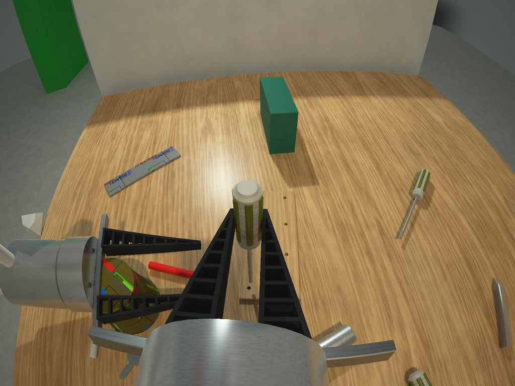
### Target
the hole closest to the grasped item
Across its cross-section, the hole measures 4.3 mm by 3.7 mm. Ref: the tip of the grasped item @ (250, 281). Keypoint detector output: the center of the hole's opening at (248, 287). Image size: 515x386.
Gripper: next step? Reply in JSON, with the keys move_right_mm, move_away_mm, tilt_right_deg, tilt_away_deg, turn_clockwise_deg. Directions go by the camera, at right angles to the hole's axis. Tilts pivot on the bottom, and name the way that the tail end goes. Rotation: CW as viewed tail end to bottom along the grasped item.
{"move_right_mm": -2.6, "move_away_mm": -2.8, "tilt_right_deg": -1, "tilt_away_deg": 0, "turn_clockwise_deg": 0}

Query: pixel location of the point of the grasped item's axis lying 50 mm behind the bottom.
(249, 259)

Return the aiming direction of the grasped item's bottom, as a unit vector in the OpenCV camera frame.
[-0.01, 0.66, 0.75]

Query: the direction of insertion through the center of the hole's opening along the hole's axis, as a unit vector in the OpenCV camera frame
[0.01, 0.65, 0.76]

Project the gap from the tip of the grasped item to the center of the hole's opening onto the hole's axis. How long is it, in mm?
Unclear from this far: probably 0 to 26 mm. A closer look would settle it.

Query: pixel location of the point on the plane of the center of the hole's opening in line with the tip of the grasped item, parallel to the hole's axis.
(251, 285)
